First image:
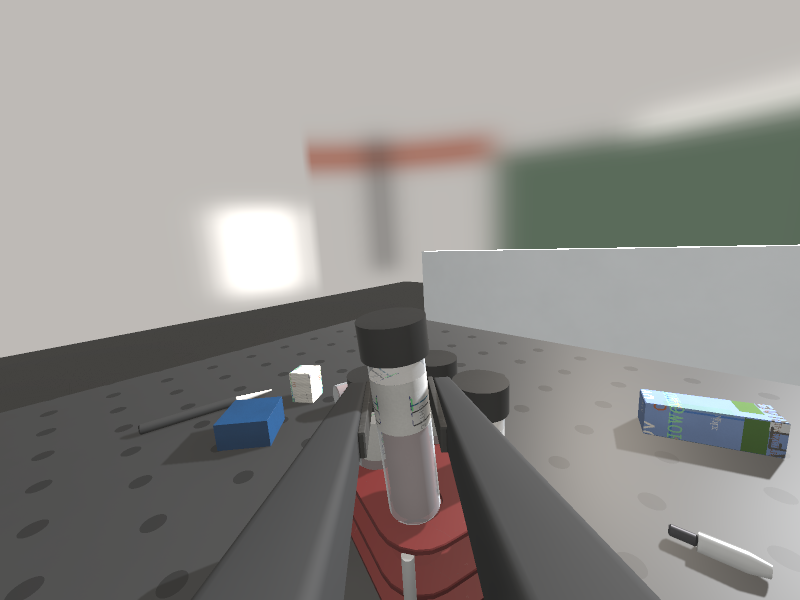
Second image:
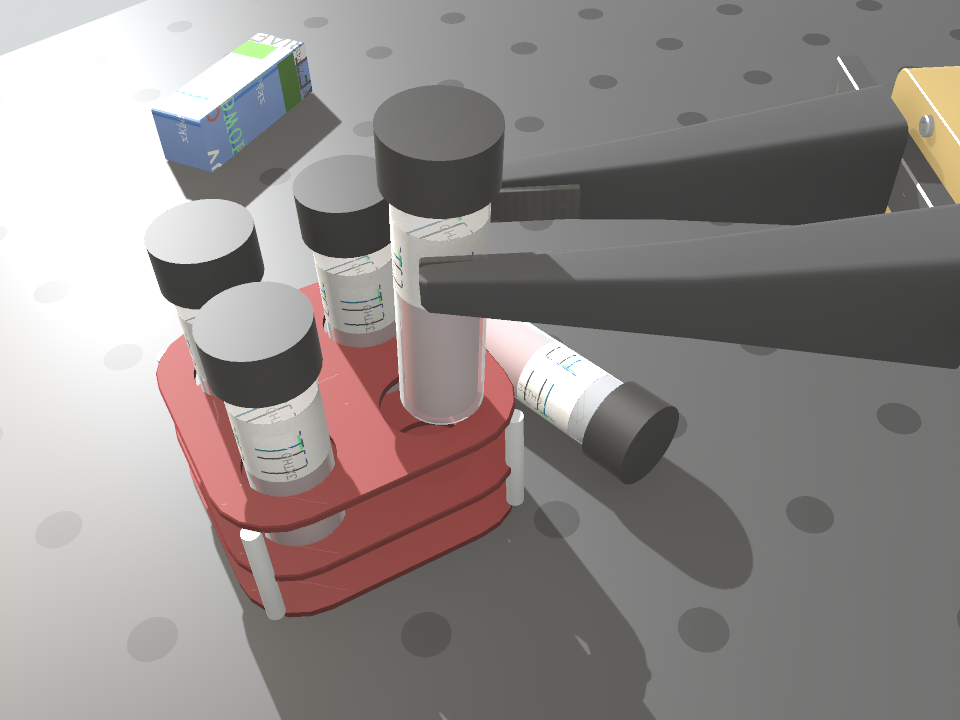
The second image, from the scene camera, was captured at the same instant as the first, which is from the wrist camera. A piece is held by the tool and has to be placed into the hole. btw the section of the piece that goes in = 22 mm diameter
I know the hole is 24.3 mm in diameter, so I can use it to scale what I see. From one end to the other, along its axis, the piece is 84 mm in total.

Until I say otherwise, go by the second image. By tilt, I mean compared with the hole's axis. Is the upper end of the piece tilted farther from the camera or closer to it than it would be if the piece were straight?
closer
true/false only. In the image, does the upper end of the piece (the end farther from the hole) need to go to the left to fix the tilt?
true
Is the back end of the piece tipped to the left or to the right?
right
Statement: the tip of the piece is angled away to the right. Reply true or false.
false
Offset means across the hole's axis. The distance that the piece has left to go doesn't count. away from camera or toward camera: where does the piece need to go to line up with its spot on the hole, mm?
away from camera, 0.7 mm
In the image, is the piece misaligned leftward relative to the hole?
No
